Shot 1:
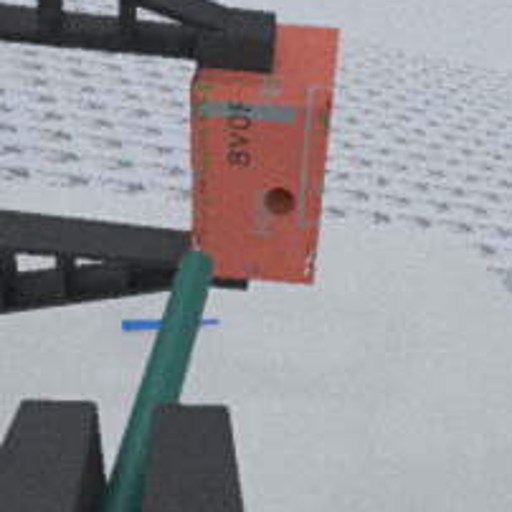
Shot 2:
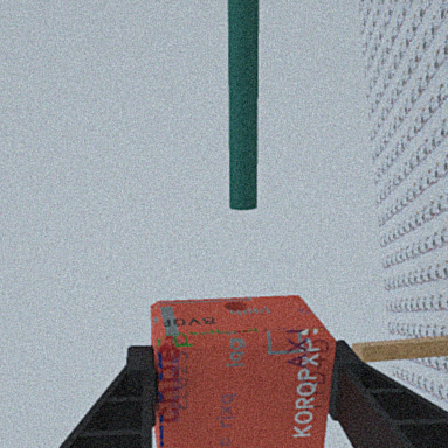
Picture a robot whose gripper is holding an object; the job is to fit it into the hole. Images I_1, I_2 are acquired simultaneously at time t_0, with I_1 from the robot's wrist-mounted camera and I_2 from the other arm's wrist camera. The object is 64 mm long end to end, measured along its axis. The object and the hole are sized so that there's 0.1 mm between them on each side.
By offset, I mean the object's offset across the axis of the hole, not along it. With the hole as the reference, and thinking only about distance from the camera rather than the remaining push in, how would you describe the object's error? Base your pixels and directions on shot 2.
Closer to the camera than the target
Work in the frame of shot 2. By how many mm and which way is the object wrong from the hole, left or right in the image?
0.7 mm right
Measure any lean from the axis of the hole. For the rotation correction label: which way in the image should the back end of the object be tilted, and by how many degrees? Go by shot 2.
Right, 2°
